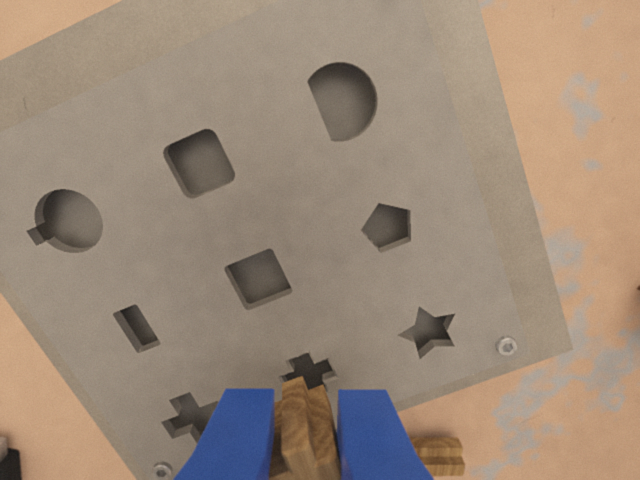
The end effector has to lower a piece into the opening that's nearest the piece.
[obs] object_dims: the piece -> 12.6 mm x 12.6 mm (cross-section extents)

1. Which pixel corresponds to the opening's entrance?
[308, 377]

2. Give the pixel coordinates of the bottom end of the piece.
[301, 401]

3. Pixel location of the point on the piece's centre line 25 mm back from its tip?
[306, 469]

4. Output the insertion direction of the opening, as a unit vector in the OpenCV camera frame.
[-0.02, -0.32, 0.95]

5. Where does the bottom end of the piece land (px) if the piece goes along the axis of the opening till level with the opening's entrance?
[302, 366]

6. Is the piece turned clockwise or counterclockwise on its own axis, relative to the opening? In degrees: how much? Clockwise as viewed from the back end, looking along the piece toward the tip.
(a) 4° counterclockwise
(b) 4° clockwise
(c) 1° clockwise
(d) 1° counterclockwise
b

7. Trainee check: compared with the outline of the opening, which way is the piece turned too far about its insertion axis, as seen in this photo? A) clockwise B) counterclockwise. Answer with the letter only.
A

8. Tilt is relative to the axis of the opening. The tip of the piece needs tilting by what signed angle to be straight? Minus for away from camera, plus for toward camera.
+11°

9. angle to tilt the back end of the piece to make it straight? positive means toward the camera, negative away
-11°

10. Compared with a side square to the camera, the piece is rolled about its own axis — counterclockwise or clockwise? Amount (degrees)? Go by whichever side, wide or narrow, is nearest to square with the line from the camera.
counterclockwise, 15°

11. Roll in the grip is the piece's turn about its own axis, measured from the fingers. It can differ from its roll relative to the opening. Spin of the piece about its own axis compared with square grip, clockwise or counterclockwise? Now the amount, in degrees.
counterclockwise, 20°

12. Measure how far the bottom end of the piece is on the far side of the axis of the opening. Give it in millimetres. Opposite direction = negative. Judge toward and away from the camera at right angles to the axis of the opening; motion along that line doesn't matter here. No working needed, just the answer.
-3

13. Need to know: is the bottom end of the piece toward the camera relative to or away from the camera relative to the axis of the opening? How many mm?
toward, 3 mm

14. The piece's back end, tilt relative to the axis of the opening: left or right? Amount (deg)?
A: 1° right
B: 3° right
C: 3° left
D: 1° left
B

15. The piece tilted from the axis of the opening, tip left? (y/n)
yes

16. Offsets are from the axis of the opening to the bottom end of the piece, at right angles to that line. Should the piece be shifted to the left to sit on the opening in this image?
No

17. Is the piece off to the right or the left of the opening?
It's off to the left.
